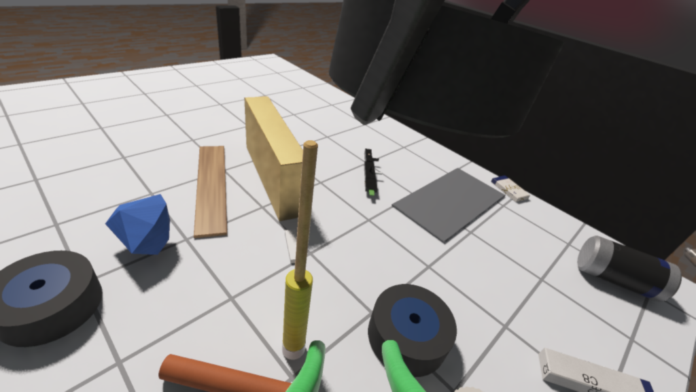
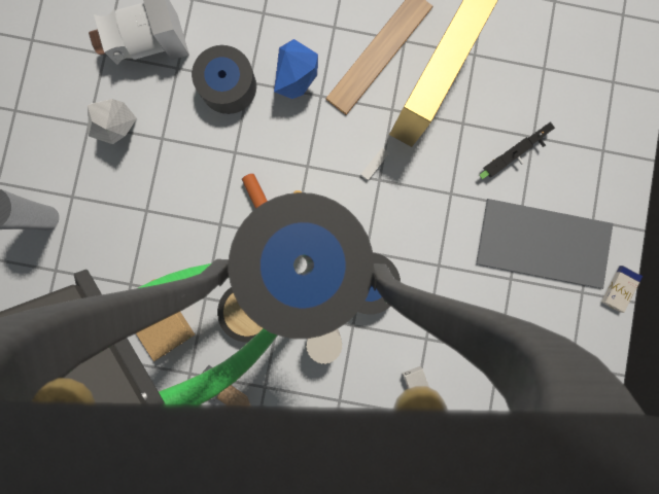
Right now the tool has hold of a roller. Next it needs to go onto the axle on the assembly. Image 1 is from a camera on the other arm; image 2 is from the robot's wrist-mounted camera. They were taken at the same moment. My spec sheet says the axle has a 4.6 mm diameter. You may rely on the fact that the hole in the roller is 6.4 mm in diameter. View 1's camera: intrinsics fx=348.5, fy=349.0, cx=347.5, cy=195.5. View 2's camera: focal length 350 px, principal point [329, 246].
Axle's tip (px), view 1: [310, 142]
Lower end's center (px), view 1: [421, 98]
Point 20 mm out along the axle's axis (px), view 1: [316, 79]
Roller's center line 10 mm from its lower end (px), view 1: [436, 54]
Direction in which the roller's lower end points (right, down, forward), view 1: [-0.24, 0.84, 0.49]
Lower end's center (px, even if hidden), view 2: [297, 264]
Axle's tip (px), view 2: [297, 195]
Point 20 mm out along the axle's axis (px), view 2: [294, 184]
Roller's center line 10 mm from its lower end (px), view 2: [300, 264]
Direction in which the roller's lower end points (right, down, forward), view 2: [-0.19, 0.04, 0.98]
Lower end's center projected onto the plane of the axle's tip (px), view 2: [301, 264]
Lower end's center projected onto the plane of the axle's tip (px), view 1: [397, 182]
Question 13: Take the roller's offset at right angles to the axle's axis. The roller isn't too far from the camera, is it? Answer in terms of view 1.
No, it isn't.
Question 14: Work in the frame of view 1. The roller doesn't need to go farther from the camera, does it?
Yes, it does.
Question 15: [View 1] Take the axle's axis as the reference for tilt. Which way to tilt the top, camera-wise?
Toward the camera.
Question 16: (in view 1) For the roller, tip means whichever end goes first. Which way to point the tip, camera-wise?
Away from the camera.
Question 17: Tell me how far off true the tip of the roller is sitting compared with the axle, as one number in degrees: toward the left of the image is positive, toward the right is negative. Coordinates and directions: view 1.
5°
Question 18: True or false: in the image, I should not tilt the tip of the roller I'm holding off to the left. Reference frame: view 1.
True
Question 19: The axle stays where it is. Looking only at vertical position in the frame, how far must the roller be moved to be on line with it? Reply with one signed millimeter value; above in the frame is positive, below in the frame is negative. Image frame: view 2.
+30.5 mm
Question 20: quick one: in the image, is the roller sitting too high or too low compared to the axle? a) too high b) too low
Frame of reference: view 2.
b
